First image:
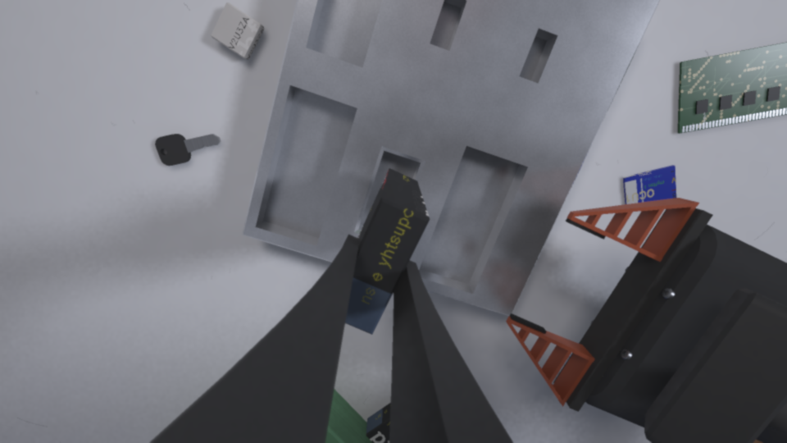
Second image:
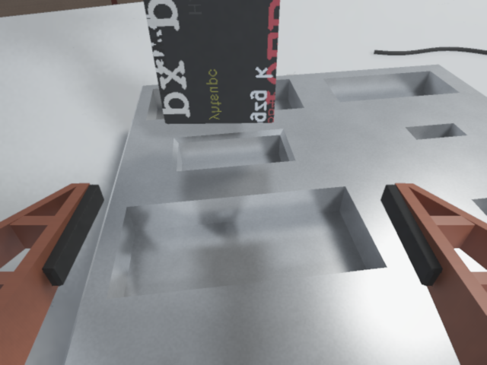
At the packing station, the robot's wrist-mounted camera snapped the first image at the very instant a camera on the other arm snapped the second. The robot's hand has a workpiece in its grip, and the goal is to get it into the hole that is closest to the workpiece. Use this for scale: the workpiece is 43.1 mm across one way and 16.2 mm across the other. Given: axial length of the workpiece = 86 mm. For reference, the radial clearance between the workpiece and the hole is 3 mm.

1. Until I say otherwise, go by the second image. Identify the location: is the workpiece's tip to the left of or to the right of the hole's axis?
Left
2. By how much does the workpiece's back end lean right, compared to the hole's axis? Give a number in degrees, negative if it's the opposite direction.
1
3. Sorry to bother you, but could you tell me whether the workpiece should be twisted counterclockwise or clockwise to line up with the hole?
Counterclockwise
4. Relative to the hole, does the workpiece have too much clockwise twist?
Yes.
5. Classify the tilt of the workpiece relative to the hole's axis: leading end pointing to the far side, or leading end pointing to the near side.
Near side
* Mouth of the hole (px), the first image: [388, 197]
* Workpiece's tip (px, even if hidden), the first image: [386, 210]
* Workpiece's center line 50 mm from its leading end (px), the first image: [381, 237]
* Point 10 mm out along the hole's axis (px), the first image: [388, 201]
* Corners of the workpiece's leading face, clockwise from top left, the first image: [390, 169], [415, 181], [382, 249], [358, 238]
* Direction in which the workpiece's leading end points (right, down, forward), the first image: [0.03, -0.24, 0.97]
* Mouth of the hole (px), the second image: [231, 148]
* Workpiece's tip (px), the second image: [220, 115]
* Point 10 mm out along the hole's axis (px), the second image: [230, 129]
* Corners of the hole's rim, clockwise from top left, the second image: [177, 139], [280, 131], [290, 158], [175, 168]
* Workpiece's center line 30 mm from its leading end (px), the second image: [216, 39]
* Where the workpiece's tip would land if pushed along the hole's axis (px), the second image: [223, 149]
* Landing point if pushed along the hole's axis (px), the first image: [386, 203]
